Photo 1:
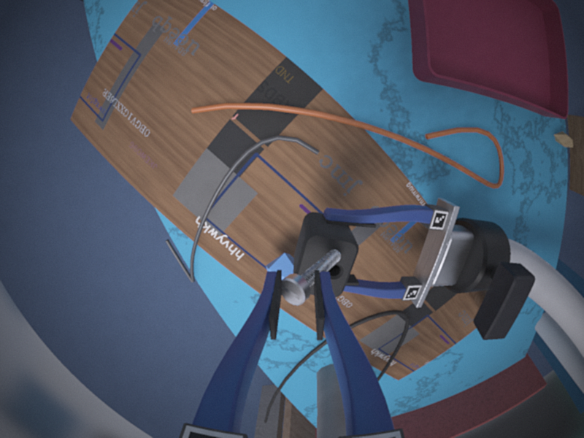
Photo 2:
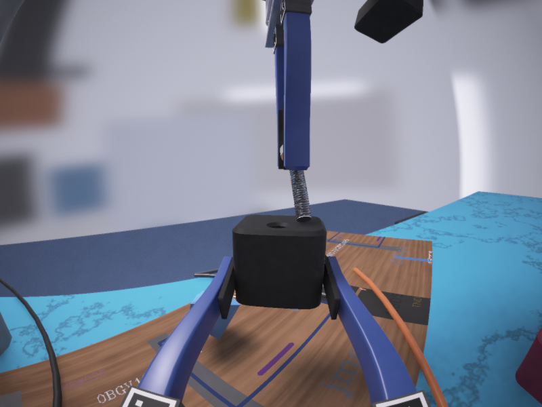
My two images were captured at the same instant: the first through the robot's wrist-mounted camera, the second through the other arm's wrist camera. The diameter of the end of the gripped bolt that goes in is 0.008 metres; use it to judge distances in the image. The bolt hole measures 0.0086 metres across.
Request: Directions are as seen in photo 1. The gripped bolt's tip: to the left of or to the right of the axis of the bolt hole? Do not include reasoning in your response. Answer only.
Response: right

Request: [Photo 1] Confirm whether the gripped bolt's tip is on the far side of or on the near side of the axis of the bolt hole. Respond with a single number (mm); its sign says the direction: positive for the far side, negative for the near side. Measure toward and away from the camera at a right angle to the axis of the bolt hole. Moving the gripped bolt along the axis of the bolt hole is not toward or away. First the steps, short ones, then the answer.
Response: Photo 1: leading end at (335, 255), bolt hole at (334, 271)
Photo 2: leading end at (304, 219), bolt hole at (278, 225)
Let g be the gap along the axis, d the offset away from photo 1's camera, and s the offset to the right in photo 1
s ≈ 2.9 mm
In photo 1 it looks -9.8 mm out along the axis: 0.53 g + 0.85 d - 0.01 s = -9.8
In photo 2 it looks 2.7 mm out along the axis: 0.97 g - 0.1 d - 0.23 s = 2.7
Solving: g = 2.1 mm, d = -12.8 mm
So: -12.8

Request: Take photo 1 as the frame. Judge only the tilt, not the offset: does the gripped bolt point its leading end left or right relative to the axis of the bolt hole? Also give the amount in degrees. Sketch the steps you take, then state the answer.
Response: Leading end at (335, 255)
30 mm back along its center line: (308, 278)
If it were straight, that would be at (342, 282)
The difference has a component of 32.6 px left
At about 1.97 px/mm, that's 32.6 / 1.97 = 16.5 mm
Its tail end leans asin(16.5 / 30) = 33° that way, so its leading end points right
So: right, 33°
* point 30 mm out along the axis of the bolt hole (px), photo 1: (340, 300)
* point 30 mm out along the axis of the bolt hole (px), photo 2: (278, 163)
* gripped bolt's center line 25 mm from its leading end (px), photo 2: (297, 176)
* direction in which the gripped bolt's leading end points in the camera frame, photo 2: [0.08, 0.90, -0.44]
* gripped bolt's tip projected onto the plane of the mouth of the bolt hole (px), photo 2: (304, 223)
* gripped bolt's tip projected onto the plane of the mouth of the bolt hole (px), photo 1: (334, 253)

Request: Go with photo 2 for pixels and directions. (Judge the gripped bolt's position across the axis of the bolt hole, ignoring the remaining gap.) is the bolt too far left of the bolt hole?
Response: no

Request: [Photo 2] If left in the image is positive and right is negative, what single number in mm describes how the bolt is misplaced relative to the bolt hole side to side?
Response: -12.8 mm

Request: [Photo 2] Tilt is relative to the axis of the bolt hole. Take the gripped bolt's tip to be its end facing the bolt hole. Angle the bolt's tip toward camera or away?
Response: away

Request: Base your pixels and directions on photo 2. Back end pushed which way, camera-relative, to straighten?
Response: Toward the camera.
